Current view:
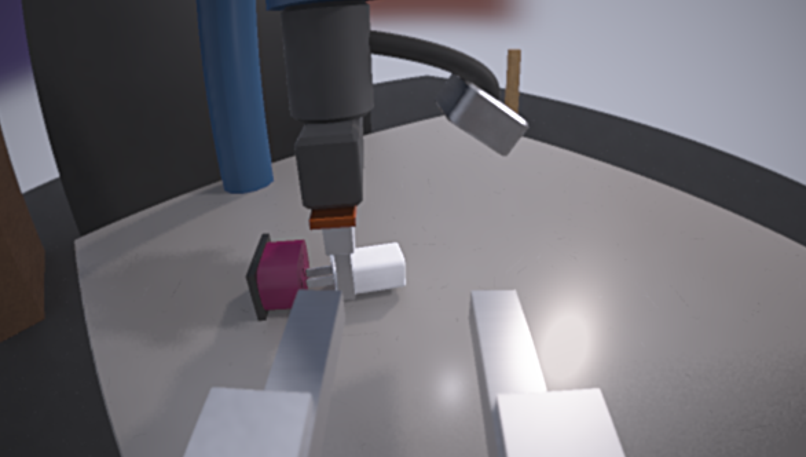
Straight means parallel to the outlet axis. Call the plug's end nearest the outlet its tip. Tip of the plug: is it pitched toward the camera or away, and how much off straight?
Toward, 7°
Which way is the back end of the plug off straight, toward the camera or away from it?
Away from the camera, by 7°.
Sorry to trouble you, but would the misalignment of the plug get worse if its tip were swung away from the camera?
No
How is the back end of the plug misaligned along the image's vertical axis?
Tilted up
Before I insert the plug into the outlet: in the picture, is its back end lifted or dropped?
Lifted
